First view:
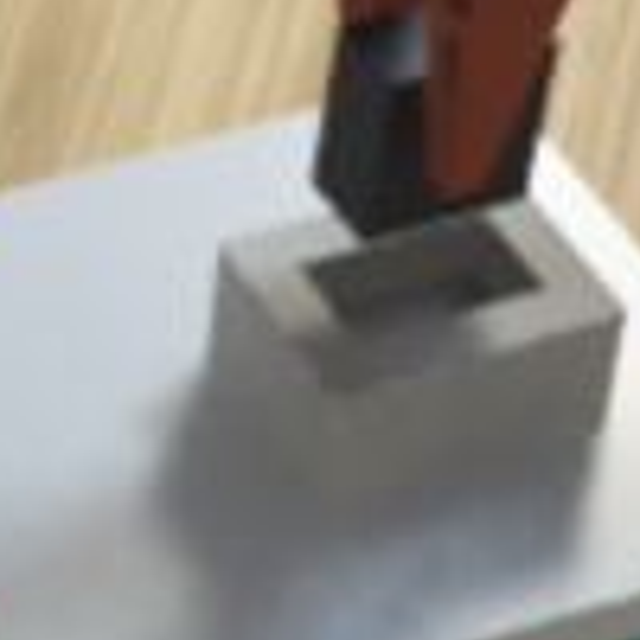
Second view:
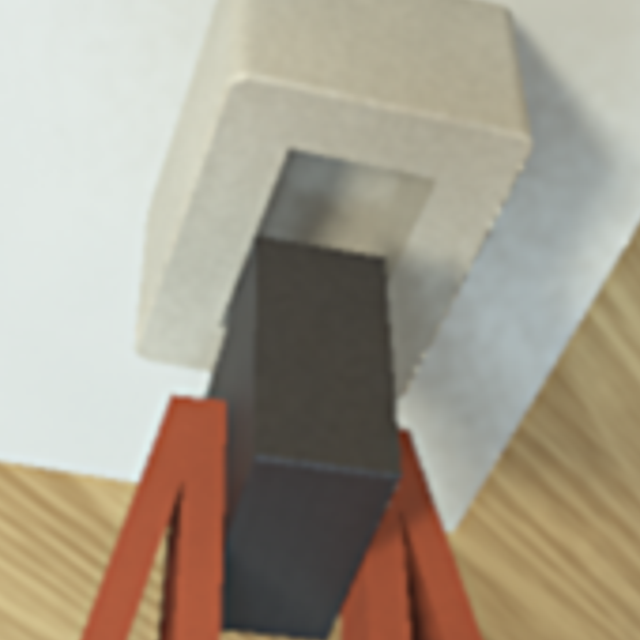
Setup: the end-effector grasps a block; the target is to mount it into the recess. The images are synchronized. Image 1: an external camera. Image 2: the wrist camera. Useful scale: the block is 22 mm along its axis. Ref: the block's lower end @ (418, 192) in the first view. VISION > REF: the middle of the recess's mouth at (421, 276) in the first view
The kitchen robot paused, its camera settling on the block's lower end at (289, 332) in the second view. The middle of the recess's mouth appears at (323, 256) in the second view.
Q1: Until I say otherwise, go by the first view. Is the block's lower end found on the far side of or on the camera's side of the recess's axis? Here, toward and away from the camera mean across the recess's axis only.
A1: Far side
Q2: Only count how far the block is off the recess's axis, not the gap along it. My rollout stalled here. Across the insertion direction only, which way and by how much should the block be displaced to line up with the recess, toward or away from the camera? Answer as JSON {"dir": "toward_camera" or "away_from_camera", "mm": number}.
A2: {"dir": "toward_camera", "mm": 2.6}
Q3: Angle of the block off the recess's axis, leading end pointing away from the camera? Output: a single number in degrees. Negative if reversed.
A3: -1
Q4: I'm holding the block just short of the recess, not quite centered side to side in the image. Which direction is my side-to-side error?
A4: Leftward.
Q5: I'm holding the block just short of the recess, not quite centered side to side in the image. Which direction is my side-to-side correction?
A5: Rightward.
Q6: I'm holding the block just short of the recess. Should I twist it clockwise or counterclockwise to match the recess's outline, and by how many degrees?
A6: Clockwise, 2 degrees.
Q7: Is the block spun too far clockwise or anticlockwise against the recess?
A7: anticlockwise
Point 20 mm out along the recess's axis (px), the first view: (442, 138)
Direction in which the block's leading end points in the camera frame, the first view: [-0.01, 0.81, 0.59]
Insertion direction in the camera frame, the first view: [0.04, 0.80, 0.60]
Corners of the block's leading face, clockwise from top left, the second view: (255, 232), (385, 254), (320, 421), (201, 404)
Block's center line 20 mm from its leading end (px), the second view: (292, 530)
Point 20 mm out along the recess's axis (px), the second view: (326, 440)
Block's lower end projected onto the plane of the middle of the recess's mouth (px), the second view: (290, 248)
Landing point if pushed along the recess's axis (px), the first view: (408, 257)
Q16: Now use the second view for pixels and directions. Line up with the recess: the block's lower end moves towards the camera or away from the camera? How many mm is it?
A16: Away, 1.1 mm
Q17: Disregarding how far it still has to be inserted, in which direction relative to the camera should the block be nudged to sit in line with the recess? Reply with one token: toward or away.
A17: away
